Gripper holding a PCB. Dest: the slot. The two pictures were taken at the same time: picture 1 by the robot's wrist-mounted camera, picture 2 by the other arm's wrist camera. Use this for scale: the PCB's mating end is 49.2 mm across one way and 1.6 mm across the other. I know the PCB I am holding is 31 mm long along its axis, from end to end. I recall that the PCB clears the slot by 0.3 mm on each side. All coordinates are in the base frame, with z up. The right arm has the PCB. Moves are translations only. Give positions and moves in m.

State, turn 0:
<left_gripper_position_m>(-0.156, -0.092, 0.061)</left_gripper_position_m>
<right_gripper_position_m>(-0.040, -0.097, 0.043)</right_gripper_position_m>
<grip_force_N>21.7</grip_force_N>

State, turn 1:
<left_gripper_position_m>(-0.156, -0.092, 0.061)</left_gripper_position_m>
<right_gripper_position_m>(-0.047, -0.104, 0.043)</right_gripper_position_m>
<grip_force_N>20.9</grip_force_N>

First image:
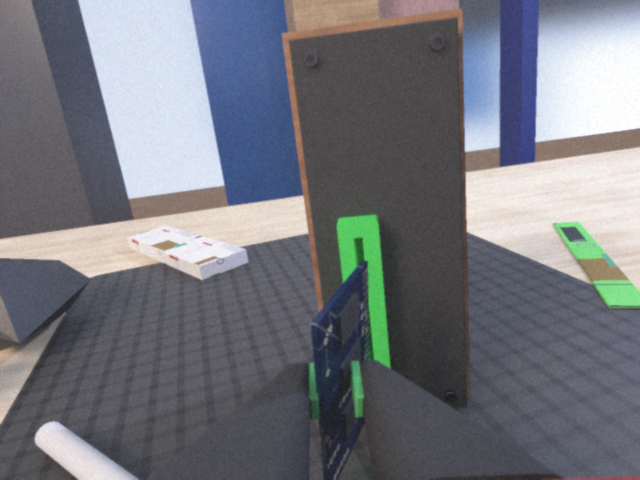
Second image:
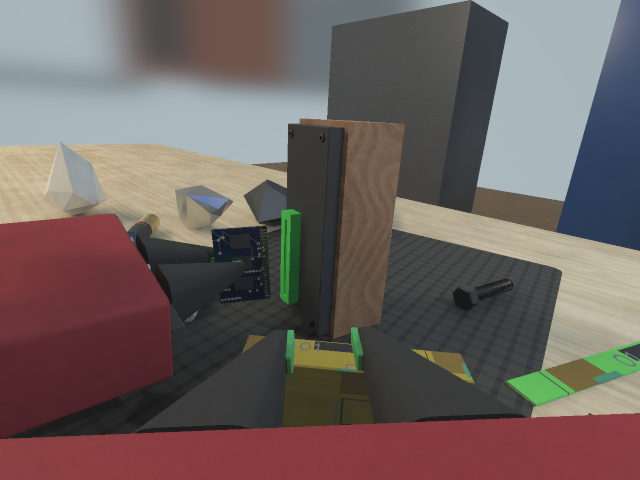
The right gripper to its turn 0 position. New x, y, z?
(-0.040, -0.097, 0.043)
